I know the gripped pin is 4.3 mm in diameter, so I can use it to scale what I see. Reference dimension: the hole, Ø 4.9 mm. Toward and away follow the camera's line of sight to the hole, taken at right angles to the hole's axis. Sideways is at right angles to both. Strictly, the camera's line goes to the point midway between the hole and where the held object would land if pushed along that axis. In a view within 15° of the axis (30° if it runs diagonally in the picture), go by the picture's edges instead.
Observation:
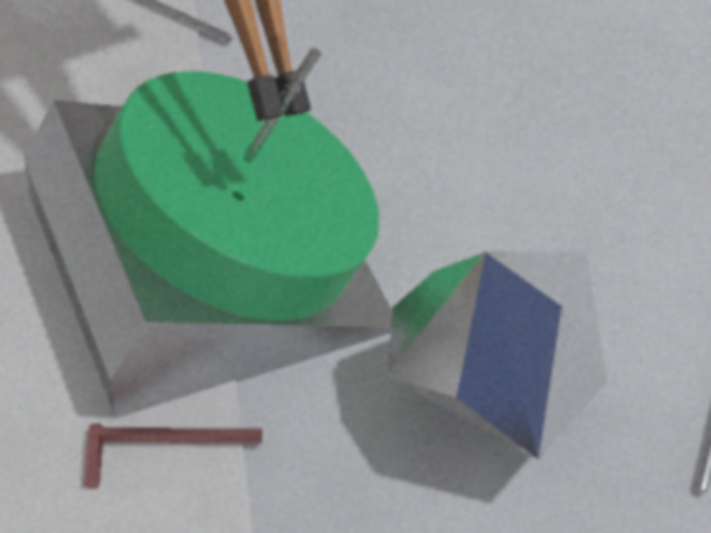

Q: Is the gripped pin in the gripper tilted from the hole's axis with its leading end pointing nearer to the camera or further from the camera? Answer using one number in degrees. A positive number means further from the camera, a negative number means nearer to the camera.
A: 0.9

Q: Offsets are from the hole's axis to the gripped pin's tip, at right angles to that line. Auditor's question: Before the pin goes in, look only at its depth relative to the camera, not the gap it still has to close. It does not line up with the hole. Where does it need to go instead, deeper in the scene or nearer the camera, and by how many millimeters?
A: Deeper in the scene, 5 mm

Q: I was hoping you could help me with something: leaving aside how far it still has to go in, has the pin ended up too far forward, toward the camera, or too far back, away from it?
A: forward

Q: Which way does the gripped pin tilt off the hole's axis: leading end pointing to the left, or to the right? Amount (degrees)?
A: 0.9° left
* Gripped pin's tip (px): (246,160)
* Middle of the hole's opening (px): (238,196)
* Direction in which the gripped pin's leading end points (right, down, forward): [-0.40, 0.70, 0.59]
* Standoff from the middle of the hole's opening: 19 mm
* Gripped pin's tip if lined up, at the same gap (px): (260,159)
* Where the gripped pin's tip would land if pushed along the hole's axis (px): (224,196)
